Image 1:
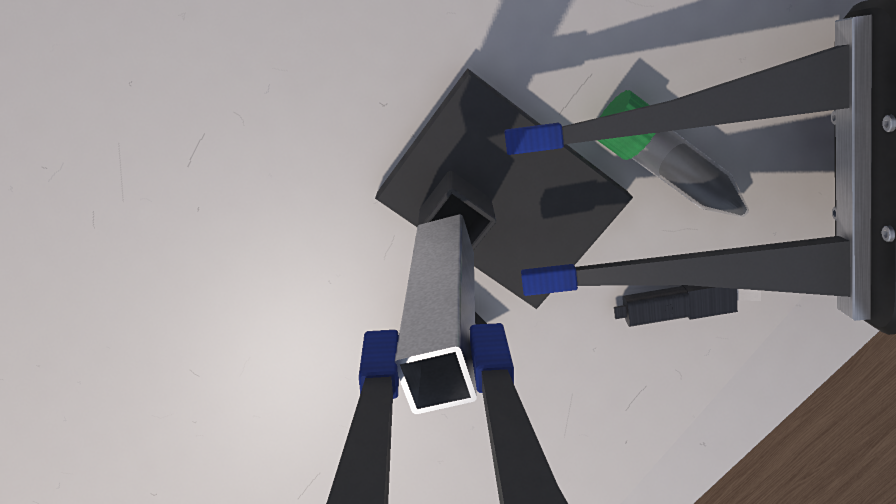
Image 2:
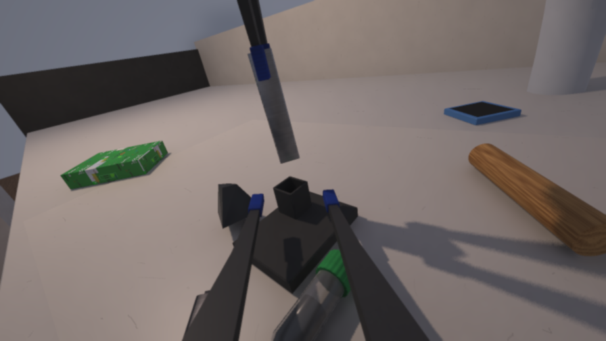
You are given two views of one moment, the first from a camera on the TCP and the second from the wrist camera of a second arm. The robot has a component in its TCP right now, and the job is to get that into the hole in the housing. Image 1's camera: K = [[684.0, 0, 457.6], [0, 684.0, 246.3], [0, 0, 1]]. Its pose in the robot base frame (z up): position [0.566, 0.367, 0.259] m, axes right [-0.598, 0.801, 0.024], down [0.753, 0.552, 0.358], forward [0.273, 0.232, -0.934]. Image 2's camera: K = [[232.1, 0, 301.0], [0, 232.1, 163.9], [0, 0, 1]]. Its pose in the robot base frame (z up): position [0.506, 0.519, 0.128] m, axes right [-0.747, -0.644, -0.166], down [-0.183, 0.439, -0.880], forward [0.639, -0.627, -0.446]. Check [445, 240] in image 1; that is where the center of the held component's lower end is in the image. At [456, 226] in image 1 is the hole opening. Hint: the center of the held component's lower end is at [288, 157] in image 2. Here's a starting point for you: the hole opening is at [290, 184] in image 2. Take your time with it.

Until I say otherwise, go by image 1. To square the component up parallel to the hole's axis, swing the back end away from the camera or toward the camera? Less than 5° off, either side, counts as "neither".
neither

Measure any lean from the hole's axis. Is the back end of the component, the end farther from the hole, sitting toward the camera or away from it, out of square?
Away from it

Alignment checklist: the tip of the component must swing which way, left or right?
left

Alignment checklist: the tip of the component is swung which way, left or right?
right

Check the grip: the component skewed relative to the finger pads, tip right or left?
right

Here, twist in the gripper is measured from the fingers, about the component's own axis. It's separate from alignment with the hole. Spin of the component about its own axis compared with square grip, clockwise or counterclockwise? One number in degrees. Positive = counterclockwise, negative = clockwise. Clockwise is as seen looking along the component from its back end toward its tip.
+14

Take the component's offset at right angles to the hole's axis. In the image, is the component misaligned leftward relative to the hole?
Yes

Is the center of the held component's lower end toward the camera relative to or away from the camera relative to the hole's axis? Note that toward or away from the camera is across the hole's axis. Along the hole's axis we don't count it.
toward

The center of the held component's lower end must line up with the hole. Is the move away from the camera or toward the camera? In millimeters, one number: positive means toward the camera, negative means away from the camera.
-2.9

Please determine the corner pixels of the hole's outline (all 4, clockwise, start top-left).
[451, 194], [490, 221], [461, 257], [423, 231]

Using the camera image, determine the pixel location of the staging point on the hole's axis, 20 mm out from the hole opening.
[458, 247]

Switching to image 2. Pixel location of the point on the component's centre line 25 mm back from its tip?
[280, 126]

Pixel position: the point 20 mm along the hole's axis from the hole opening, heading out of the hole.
[285, 162]

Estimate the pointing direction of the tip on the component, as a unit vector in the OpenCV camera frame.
[0.23, 0.89, 0.40]

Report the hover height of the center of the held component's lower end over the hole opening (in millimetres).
21.4

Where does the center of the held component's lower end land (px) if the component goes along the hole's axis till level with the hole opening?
[294, 181]

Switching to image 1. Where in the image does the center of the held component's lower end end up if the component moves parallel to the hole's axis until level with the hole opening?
[445, 219]
